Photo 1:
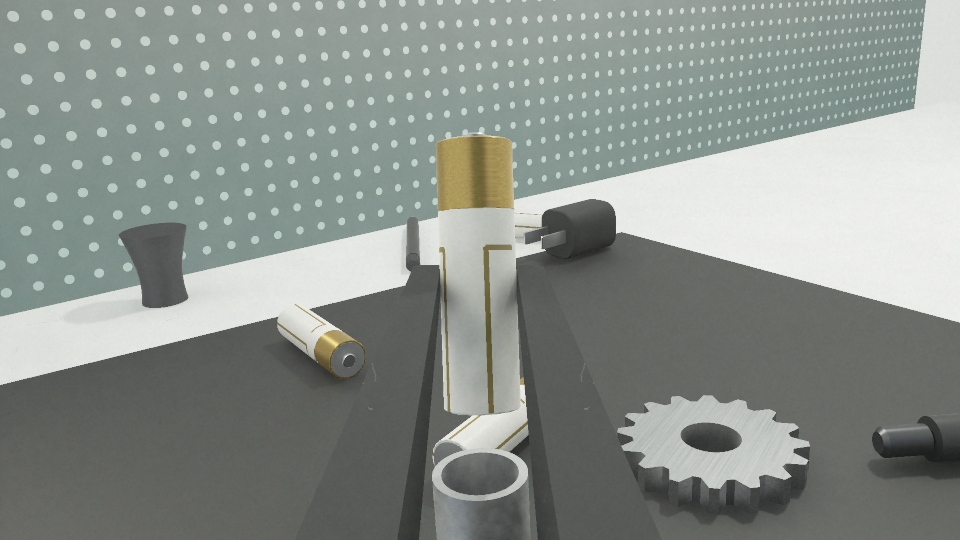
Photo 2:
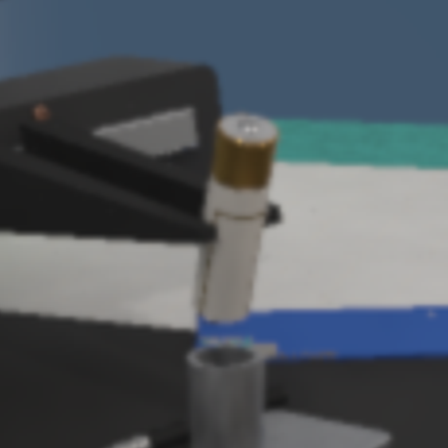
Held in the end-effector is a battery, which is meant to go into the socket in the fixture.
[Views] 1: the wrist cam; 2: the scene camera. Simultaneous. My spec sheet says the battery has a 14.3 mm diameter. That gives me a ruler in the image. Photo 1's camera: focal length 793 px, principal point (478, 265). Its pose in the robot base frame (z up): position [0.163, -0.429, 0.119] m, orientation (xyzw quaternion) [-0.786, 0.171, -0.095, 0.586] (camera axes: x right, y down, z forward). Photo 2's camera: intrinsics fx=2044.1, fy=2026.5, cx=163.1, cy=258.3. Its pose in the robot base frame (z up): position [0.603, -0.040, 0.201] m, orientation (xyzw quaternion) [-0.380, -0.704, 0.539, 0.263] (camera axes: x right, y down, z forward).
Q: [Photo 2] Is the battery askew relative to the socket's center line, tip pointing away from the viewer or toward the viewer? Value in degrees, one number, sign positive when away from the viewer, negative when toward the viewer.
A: 15.5
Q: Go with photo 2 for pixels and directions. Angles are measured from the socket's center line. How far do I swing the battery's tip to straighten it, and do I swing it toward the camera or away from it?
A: 15.5°, toward the camera
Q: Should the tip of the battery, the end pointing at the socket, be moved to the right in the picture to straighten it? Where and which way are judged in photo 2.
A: Yes
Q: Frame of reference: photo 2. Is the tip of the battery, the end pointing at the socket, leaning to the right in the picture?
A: No
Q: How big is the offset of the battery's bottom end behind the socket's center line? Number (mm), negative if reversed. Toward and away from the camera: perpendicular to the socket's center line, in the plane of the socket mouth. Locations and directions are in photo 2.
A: -1.1
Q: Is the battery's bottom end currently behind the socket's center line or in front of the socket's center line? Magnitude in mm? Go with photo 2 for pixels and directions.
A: in front, 1.1 mm
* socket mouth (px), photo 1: (480, 472)
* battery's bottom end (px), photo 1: (482, 409)
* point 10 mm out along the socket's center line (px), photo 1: (477, 426)
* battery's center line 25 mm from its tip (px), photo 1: (478, 275)
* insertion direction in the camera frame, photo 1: [0.05, 0.95, 0.29]
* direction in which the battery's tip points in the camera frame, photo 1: [0.03, 1.00, -0.01]
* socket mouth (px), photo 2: (224, 356)
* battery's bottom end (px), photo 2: (220, 307)
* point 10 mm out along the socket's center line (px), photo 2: (223, 317)
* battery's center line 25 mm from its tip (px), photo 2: (234, 220)
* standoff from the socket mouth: 13.1 mm
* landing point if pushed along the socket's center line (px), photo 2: (222, 357)
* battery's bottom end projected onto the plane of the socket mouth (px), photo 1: (485, 470)
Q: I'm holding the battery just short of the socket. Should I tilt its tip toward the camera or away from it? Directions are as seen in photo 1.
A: Away from the camera.
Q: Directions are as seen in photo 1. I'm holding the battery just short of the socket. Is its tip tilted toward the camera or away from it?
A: Toward the camera.
